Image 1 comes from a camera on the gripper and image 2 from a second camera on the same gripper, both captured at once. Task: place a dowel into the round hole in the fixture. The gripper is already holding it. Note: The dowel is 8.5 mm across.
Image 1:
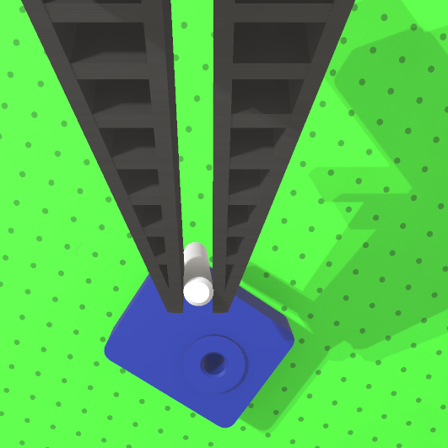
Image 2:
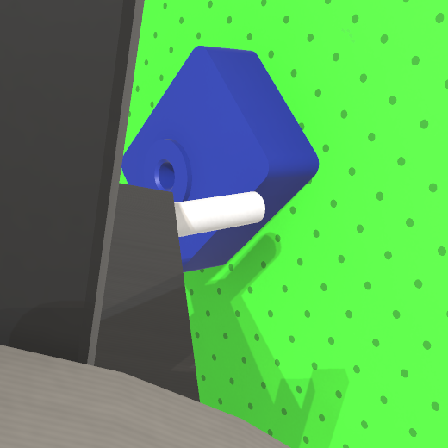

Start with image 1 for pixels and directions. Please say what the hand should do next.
Tilt the dowel's rear end 2 degrees to the left, pivoting on its tip. Shift the dowel 8.3 mm to the right and 43.6 mm away from the viewer. Then guide it straight in.
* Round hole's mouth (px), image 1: (214, 364)
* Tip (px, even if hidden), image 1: (195, 253)
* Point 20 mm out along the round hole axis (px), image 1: (214, 385)
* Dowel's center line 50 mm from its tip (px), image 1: (198, 288)
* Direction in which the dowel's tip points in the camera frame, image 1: [-0.04, -0.30, 0.95]
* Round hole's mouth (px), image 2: (164, 176)
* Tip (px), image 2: (257, 206)
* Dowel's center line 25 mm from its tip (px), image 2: (184, 218)
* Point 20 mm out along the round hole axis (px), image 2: (111, 179)
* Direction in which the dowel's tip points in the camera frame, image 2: [0.76, -0.14, 0.63]
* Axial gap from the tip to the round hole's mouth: 1.4 mm
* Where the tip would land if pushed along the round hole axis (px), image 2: (261, 206)
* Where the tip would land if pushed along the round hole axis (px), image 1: (195, 252)
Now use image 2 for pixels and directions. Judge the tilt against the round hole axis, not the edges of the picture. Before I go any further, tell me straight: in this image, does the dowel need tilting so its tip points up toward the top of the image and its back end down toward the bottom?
No
